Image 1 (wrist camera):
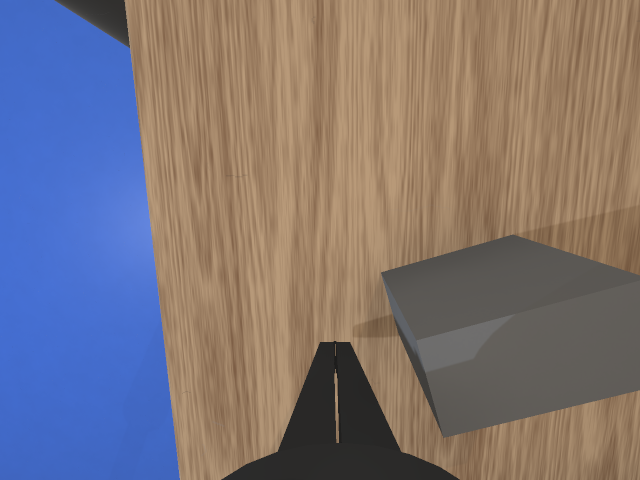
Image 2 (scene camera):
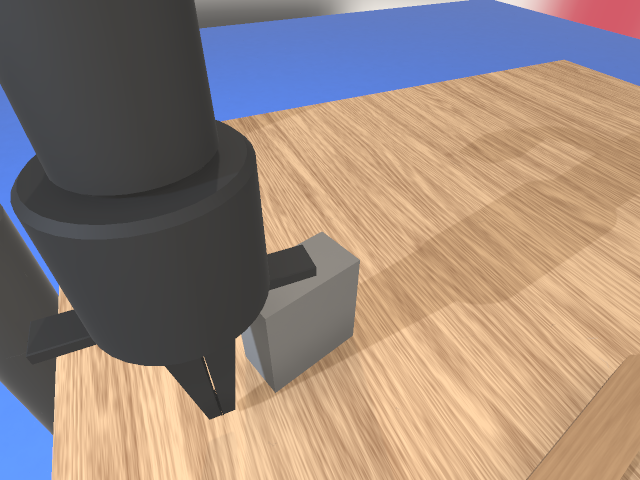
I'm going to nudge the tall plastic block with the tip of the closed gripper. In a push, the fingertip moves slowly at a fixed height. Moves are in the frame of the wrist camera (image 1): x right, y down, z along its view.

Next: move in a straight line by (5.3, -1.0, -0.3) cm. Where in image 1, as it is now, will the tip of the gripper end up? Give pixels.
(443, 327)

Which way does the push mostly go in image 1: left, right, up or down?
right

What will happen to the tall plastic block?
It slides, and turns counterclockwise by about 15° (seen from above).

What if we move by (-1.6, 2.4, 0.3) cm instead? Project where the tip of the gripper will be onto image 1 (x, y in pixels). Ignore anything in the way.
(302, 391)
